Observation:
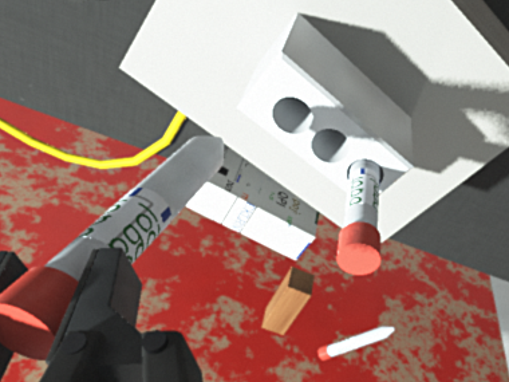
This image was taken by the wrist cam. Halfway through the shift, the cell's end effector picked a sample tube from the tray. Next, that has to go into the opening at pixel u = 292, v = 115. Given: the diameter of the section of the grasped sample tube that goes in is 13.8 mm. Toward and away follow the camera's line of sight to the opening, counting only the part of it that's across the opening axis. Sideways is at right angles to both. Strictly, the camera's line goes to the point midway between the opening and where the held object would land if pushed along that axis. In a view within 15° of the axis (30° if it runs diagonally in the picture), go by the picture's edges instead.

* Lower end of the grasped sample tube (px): (219, 140)
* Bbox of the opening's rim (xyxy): [271, 96, 312, 134]
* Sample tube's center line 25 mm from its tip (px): (188, 170)
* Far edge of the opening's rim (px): (284, 132)
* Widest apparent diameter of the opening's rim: 42 px
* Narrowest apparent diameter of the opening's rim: 37 px
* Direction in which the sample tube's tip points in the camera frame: [0.19, -0.60, 0.78]
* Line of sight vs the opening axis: 29 degrees
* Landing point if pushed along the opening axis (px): (237, 104)
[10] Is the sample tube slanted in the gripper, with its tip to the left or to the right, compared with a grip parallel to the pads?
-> Right
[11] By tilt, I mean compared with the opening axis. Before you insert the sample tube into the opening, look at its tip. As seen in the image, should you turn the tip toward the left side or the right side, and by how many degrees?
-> The left side, 10 degrees
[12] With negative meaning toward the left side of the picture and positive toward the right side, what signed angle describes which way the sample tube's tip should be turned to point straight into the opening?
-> -10°
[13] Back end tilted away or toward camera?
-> toward
